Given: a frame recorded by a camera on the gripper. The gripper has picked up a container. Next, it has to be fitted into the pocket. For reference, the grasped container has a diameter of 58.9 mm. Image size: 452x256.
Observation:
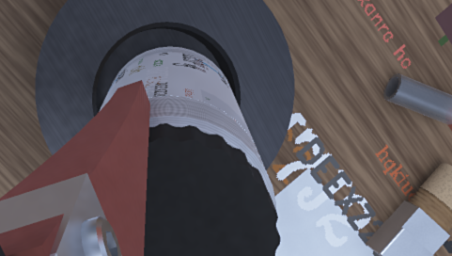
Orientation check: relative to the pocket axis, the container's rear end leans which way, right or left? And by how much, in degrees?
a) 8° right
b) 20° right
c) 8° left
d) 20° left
c

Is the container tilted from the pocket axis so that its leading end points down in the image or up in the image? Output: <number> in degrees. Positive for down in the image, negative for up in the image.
-9

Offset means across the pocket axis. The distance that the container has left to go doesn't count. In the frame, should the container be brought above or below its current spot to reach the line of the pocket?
Above

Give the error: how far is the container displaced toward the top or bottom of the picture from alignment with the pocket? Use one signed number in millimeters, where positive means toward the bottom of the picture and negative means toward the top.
+3.8 mm
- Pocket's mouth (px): x=167, y=100
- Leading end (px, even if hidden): x=170, y=111
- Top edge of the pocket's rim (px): x=167, y=26
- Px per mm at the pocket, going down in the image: 2.1
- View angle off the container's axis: 14°
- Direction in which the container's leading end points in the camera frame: [0.00, -0.41, 0.91]
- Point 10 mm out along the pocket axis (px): x=170, y=102

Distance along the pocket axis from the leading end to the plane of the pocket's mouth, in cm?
Can't tell exactly from nearly end-on: about 0.00 to 2.40 cm. A side view would help.
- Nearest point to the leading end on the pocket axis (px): x=171, y=103
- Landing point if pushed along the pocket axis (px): x=166, y=108
